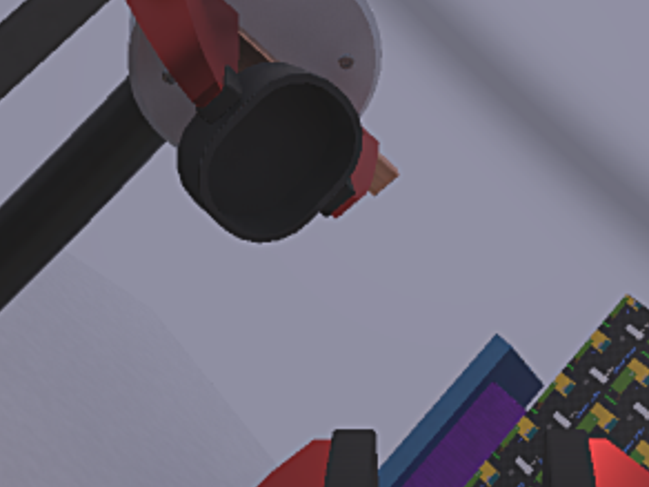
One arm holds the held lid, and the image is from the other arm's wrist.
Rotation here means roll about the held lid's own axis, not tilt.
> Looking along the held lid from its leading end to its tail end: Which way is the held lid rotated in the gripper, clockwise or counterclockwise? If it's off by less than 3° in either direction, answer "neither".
clockwise
